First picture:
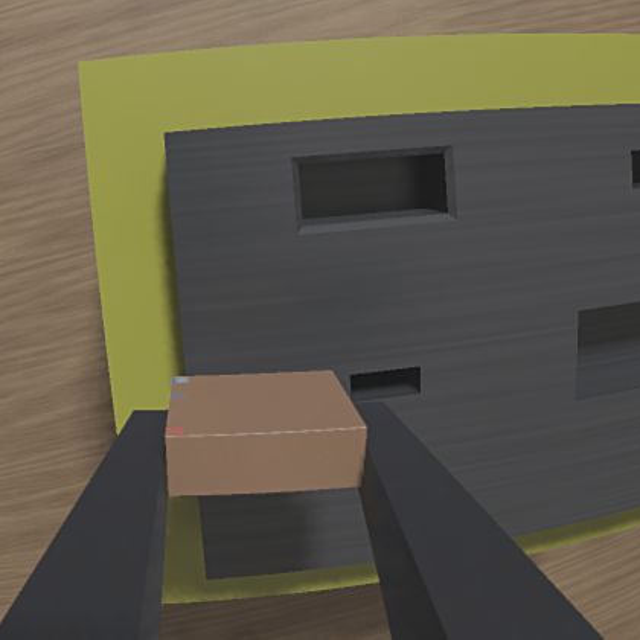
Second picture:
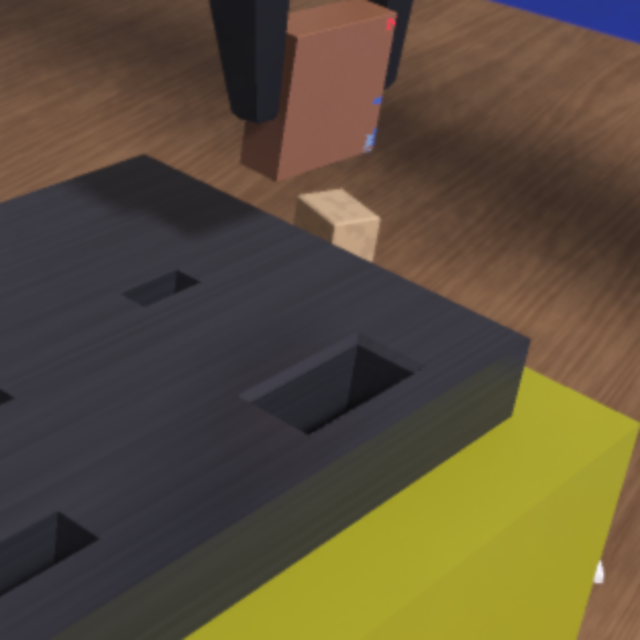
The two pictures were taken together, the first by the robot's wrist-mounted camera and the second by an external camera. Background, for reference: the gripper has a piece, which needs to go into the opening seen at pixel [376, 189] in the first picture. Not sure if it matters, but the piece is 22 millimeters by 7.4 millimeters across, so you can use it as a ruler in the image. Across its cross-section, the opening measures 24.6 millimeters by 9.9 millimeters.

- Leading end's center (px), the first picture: (253, 399)
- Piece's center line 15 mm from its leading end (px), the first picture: (262, 439)
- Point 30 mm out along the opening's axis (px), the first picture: (437, 201)
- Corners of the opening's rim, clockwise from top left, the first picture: (299, 164), (446, 153), (450, 213), (303, 226)
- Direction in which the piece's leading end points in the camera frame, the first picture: [0.01, -0.10, 0.99]
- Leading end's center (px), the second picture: (307, 156)
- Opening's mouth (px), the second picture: (334, 380)
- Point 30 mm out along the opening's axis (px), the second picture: (370, 181)
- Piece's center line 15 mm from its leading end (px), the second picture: (322, 62)
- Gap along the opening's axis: 17.4 mm
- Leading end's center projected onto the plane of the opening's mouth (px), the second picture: (291, 259)
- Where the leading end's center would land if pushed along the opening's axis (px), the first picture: (245, 363)

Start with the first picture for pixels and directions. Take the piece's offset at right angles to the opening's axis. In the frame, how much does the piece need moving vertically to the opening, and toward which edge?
28.3 mm, toward the top edge

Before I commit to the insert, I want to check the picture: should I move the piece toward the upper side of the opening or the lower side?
Move it toward the upper side in the picture.

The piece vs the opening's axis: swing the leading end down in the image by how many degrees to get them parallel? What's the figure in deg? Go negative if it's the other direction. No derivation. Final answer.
0

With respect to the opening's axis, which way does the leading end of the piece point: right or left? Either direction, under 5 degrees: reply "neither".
neither

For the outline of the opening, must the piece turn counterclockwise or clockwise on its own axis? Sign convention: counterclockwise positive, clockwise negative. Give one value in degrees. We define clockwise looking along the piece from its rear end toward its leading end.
3

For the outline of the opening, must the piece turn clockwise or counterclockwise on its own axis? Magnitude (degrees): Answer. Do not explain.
3 degrees counterclockwise

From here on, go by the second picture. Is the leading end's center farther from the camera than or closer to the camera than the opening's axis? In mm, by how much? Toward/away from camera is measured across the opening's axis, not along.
33.9 mm farther

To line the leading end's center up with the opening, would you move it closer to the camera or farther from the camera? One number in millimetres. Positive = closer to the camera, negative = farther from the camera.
33.9
